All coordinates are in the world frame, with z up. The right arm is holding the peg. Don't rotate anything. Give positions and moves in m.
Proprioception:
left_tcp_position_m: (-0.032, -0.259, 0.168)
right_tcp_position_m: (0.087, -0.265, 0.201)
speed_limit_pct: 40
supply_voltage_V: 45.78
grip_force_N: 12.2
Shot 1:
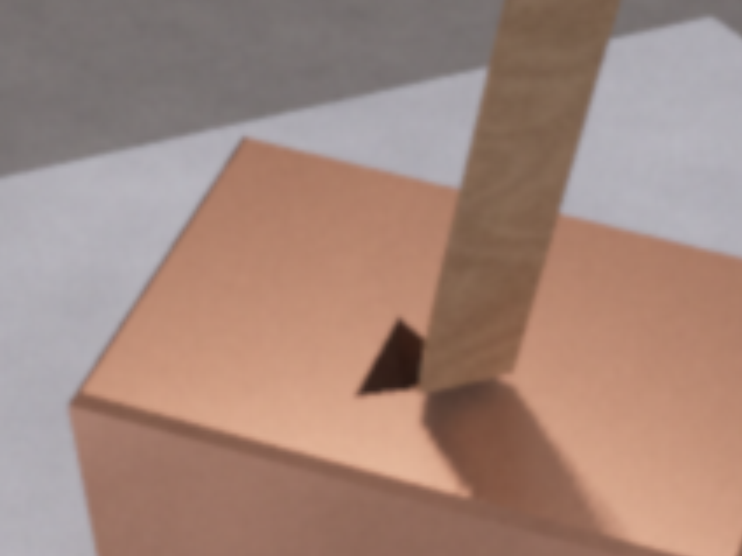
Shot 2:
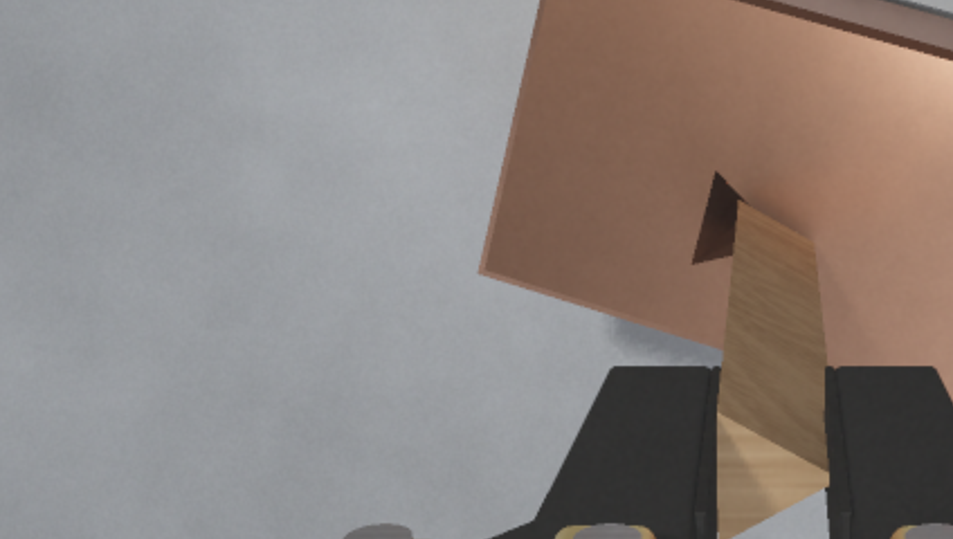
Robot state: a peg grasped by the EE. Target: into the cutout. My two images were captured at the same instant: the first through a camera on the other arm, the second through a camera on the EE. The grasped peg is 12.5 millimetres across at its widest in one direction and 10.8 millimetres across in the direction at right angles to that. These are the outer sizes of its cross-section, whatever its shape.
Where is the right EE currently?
(0.087, -0.265, 0.201)
